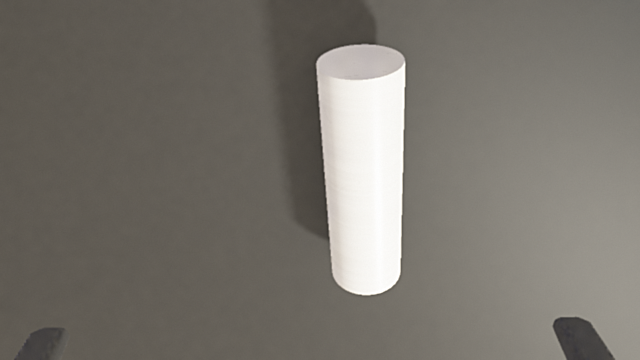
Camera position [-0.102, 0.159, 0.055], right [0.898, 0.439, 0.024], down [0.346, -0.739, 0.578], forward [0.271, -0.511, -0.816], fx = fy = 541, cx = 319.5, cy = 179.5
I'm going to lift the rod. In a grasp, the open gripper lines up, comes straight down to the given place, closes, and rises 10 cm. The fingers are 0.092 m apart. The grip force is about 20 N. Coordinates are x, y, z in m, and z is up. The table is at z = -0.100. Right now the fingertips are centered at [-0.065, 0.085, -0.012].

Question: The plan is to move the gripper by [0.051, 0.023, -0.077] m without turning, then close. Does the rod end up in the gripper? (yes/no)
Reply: no
